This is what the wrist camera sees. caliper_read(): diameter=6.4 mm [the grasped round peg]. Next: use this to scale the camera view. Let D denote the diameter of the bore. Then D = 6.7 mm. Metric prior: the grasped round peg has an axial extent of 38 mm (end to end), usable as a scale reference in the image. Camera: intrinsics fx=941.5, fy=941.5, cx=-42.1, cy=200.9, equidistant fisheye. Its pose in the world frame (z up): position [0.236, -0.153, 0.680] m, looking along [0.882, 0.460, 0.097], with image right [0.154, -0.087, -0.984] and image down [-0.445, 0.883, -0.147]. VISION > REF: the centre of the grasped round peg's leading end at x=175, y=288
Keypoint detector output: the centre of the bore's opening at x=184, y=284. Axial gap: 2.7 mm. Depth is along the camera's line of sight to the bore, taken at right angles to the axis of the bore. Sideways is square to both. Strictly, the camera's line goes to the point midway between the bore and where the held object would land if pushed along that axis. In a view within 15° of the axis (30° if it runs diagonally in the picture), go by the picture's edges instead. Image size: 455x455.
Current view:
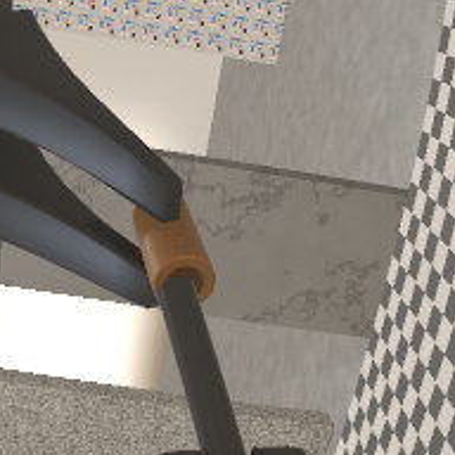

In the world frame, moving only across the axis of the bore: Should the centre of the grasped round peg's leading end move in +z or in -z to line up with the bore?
-z
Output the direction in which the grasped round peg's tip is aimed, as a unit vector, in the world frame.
[0.90, -0.34, 0.28]
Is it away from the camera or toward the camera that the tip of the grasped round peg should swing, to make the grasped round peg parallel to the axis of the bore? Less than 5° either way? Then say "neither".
away
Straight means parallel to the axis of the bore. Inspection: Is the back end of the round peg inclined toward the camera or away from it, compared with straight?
The back end is inclined 22° away from the camera.
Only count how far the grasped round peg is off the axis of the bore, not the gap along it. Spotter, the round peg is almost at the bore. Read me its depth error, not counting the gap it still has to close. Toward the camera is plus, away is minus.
+1.7 mm
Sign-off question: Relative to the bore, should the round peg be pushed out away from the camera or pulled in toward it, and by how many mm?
Out away from the camera, 1.7 mm
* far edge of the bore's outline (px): x=189, y=299
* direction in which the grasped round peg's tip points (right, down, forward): [-0.11, -0.74, 0.67]
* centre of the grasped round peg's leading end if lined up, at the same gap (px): x=187, y=293
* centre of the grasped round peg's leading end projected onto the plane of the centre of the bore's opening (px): x=172, y=279
